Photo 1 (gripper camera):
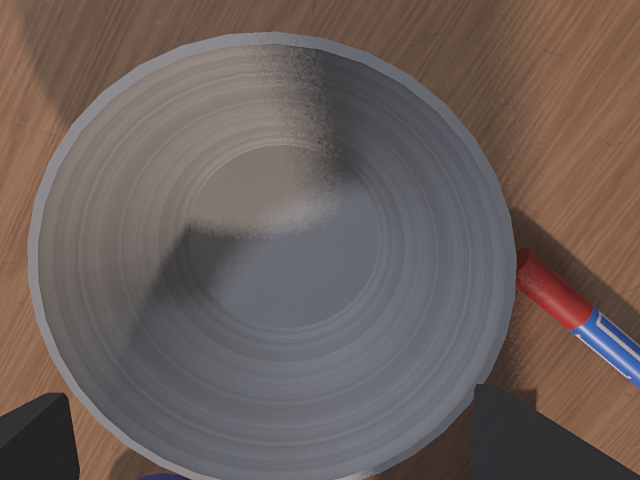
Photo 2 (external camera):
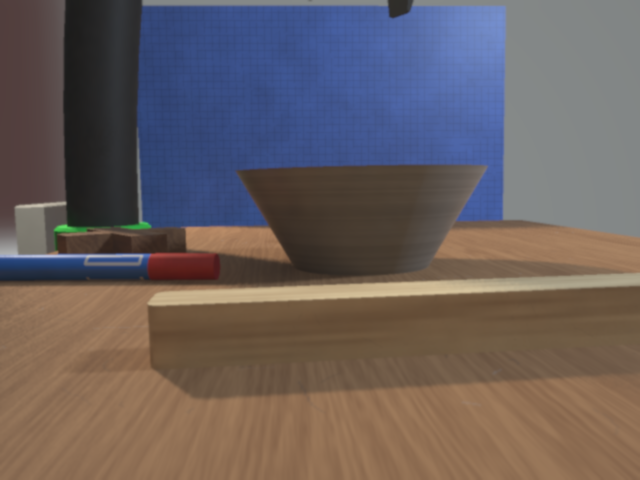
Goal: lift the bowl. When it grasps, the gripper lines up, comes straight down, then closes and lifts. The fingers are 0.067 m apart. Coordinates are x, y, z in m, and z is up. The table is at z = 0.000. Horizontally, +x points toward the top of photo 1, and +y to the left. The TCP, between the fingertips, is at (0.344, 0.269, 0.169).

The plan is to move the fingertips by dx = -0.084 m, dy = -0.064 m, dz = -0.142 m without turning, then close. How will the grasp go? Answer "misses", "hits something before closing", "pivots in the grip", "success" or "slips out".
hits something before closing

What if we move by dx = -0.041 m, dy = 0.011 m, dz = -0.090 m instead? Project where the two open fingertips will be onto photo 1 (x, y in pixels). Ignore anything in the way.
(168, 378) and (365, 374)
